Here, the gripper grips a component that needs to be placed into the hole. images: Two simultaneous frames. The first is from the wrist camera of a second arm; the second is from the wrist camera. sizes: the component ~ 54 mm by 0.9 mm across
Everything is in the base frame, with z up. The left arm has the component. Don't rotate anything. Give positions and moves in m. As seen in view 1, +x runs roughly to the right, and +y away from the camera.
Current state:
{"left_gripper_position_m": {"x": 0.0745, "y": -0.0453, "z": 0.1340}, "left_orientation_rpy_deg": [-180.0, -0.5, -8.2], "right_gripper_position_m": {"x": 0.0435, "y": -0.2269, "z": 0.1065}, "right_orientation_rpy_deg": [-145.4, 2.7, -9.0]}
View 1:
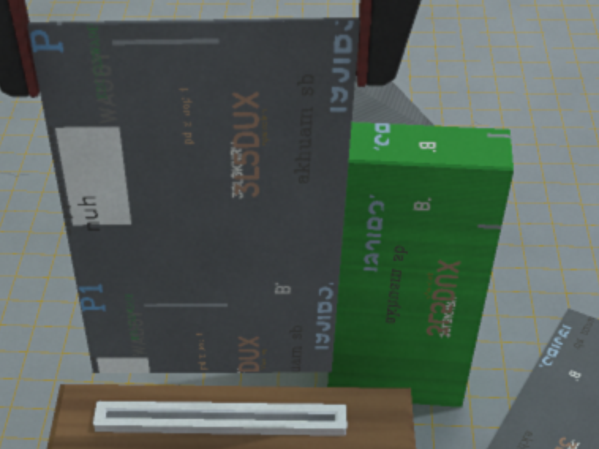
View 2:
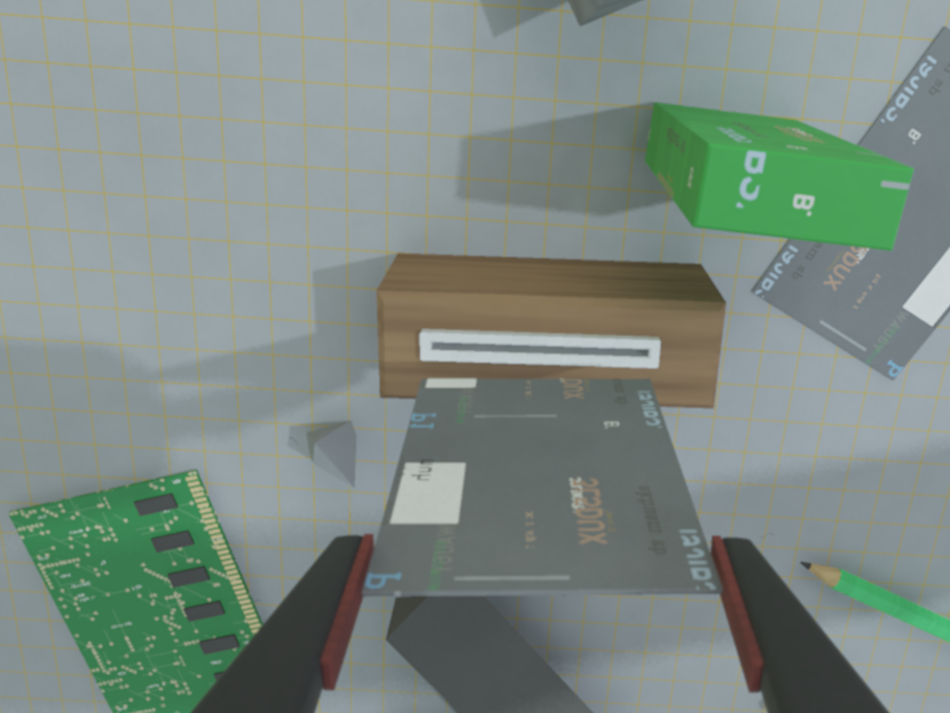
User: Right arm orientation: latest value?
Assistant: [-145.4, 2.7, -9.0]
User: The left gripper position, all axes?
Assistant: {"x": 0.0745, "y": -0.0453, "z": 0.1340}
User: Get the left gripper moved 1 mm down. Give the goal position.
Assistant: {"x": 0.0745, "y": -0.0453, "z": 0.1330}
